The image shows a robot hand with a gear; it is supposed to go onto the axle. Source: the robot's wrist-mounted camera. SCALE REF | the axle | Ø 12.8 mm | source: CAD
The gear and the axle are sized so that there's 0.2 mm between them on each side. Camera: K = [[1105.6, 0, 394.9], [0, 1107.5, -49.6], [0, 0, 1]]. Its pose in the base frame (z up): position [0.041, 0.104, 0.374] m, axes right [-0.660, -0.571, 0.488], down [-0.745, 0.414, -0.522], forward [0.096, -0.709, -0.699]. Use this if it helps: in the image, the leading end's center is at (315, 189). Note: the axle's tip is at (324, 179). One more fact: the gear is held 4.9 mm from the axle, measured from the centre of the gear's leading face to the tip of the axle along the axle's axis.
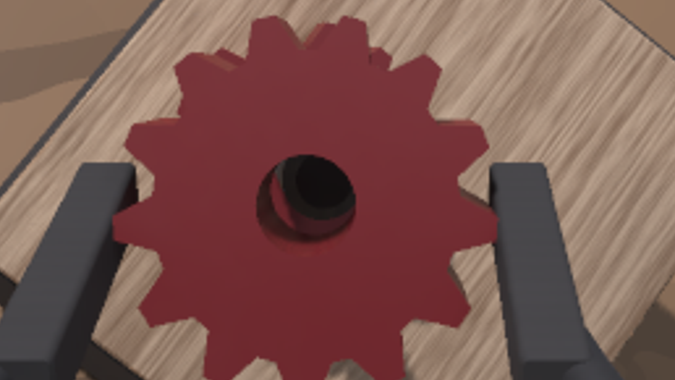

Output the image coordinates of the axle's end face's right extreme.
(353, 179)

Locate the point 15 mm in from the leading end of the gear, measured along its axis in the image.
(308, 201)

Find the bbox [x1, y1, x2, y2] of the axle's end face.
[296, 150, 353, 208]

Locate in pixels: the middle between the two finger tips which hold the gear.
(313, 189)

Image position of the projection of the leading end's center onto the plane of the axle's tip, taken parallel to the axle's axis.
(312, 185)

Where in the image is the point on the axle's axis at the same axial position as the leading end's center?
(327, 183)

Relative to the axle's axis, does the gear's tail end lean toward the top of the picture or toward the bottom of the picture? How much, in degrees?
Up, 1°

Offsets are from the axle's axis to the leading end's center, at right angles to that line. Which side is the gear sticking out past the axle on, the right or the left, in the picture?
left

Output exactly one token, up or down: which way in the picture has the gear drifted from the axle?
down

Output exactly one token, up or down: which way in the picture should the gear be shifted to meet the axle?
up

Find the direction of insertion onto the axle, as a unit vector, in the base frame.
[0.14, -0.57, -0.81]

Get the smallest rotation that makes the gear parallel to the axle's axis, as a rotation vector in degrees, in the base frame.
[5, -5, 4]

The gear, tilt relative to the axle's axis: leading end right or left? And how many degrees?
Right, 9°
